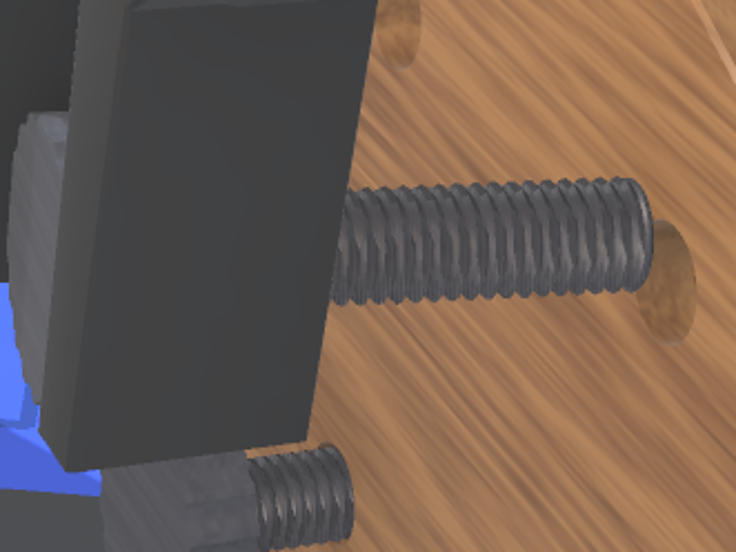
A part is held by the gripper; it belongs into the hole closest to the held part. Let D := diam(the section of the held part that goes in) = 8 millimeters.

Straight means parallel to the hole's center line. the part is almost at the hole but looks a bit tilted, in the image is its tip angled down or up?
its tip is angled down.
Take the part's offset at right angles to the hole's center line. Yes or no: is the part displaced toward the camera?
No
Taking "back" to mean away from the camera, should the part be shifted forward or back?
forward
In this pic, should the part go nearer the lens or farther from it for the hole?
Nearer
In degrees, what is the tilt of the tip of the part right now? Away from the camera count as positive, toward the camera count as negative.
-7°
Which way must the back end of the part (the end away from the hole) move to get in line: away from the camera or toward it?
Toward it
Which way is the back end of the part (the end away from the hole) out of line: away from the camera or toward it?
Away from the camera
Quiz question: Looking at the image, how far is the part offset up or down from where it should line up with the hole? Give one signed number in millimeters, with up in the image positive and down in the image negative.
+3.5 mm
